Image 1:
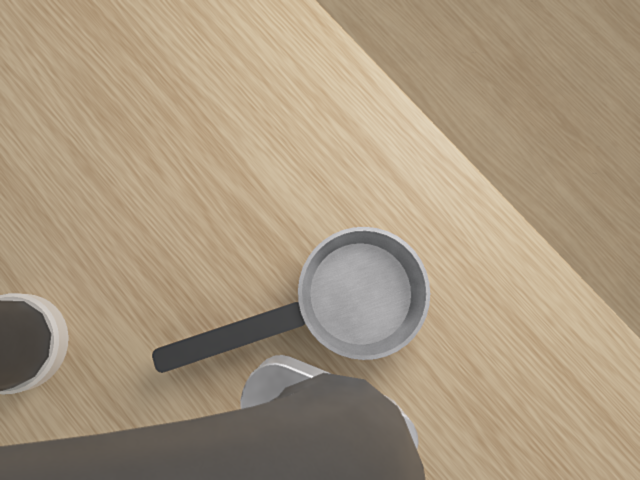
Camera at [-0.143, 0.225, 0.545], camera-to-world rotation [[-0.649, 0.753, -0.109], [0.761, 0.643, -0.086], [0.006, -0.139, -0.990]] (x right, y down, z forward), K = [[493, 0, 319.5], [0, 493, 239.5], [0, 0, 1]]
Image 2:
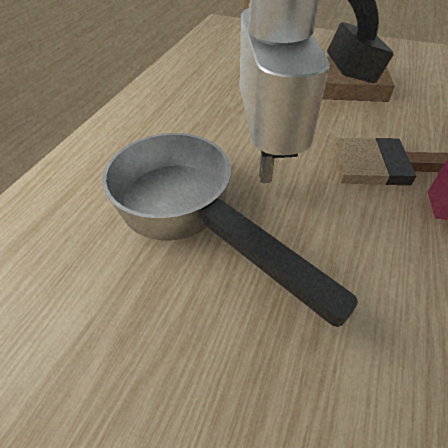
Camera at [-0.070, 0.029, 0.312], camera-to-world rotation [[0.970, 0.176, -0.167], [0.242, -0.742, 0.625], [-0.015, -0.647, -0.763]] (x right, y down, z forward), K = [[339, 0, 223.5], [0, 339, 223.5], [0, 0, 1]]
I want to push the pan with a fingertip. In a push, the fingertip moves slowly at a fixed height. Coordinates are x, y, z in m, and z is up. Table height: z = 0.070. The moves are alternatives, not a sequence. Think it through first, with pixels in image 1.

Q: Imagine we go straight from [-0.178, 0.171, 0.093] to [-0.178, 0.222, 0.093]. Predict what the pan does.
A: Center of mass: [347, 297]
Path: [297, 241] to [339, 277]
Looking along the push, its line passes 0.008 m left of the center of mass.
Pushing on the left turns it clockwise.
Answer: It slides, and turns clockwise by about 5° (seen from above).

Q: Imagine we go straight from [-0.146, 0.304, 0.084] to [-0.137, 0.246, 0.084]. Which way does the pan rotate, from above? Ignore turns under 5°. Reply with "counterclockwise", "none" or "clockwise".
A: Center of mass: [347, 297]
Path: [384, 363] to [330, 329]
Looking along the push, its line passes 0.033 m left of the center of mass.
Pushing on the left turns it clockwise.
Answer: clockwise

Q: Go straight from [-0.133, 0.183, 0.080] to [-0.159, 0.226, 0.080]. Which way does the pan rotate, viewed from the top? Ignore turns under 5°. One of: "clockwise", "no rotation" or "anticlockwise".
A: Center of mass: [347, 297]
Path: [275, 288] to [329, 296]
Looking along the push, its line passes 0.002 m right of the center of mass.
That leaves almost no lever to turn it.
Answer: no rotation

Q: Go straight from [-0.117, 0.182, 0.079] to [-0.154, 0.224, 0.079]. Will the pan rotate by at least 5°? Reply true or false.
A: Center of mass: [347, 297]
Path: [264, 300] to [323, 299]
Looking along the push, its line passes 0.001 m right of the center of mass.
That leaves almost no lever to turn it.
Answer: false
